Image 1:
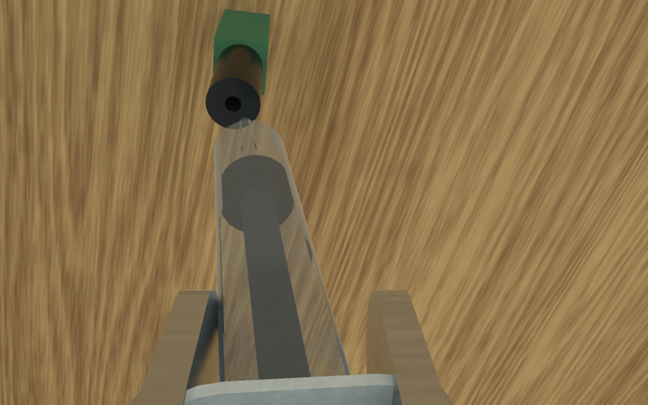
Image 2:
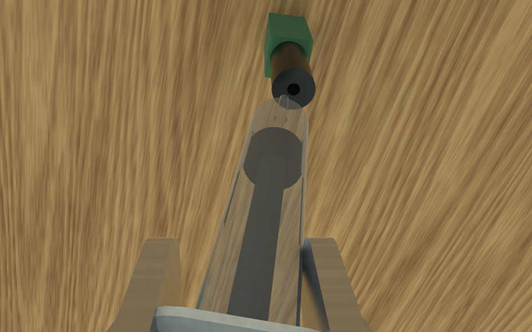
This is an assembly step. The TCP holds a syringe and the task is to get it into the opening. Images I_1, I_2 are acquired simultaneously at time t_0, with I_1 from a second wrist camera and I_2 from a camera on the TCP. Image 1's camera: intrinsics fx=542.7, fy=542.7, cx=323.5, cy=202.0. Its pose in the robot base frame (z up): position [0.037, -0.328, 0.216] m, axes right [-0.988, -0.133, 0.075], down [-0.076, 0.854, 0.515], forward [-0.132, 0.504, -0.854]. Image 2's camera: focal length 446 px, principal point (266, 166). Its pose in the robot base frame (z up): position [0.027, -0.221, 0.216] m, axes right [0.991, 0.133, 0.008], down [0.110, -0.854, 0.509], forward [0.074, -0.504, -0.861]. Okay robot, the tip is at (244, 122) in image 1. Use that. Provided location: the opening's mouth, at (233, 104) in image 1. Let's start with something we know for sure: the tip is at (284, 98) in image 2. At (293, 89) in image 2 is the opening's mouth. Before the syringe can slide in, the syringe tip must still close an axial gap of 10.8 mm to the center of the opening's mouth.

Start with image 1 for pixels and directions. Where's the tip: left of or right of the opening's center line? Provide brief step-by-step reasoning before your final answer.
Tip at (244, 122), opening at (233, 104)
Gap along the axis ≈ 10.8 mm
Pushed straight in, it lands at (246, 107)
Its miss has a component of 14.2 px right
Scale that way ≈ 3.75 px/mm
Offset = 14.2 / 3.75 = 3.8 mm
Answer: right
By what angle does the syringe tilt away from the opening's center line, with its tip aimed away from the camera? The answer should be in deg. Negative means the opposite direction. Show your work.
If it were straight, the syringe would be seen about 23° from end-on
It's seen about 22° from end-on
Its back end leans 23 - 22 = 1° towards the camera, so its tip points away from the camera
Answer: 1
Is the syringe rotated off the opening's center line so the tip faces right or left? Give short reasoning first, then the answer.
Tip at (244, 122)
50 mm back along its center line: (261, 228)
If it were straight, that would be at (230, 233)
The difference has a component of 29.3 px right
At about 5.71 px/mm, that's 29.3 / 5.71 = 5.1 mm
Its back end leans asin(5.1 / 50) = 6° that way, so its tip points left
Answer: left
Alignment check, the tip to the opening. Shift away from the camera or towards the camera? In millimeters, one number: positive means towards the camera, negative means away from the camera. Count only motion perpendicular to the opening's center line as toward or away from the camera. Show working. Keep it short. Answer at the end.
Image 1: tip at (244, 122), opening at (233, 104)
Image 2: tip at (284, 98), opening at (293, 89)
Let g be the gap along the axis, d the offset away from image 1's camera, and s the offset to the right in image 1
s ≈ 3.8 mm
In image 1 it looks 4.0 mm out along the axis: 0.36 g + 0.93 d - 0.03 s = 4.0
In image 2 it looks 2.3 mm out along the axis: 0.36 g - 0.85 d - 0.38 s = 2.3
Solving: g = 10.9 mm, d = 0.2 mm
Answer: 0.2
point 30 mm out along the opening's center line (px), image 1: (223, 152)
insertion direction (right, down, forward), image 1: [-0.07, -0.52, 0.85]
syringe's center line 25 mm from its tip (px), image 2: (278, 135)
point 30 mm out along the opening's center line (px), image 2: (300, 128)
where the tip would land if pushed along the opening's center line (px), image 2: (282, 86)
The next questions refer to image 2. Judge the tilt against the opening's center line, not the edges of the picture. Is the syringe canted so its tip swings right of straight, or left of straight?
Right
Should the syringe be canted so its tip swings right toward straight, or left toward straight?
Left
